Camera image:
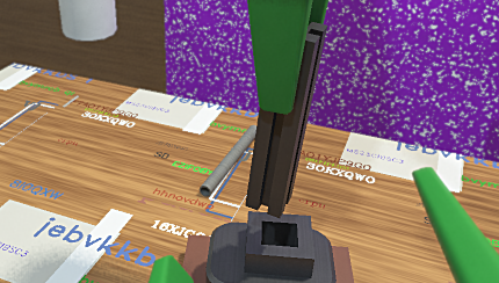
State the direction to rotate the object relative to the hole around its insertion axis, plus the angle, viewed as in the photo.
counterclockwise, 19°
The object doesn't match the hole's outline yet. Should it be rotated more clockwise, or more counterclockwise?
It should be rotated more counterclockwise.
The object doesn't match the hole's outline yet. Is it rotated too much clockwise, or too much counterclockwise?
It's rotated too much clockwise.
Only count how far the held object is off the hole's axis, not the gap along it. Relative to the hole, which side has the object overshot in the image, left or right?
Left
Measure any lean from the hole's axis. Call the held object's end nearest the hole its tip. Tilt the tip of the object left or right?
Right
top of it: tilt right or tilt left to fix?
left
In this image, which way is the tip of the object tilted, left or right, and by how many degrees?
Left, 4 degrees
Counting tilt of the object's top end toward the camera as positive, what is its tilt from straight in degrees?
4°
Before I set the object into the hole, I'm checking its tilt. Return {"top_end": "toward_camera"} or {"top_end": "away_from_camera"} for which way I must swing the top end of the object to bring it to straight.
{"top_end": "away_from_camera"}
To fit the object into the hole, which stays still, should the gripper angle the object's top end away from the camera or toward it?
Angle the top end 4 degrees away from the camera.
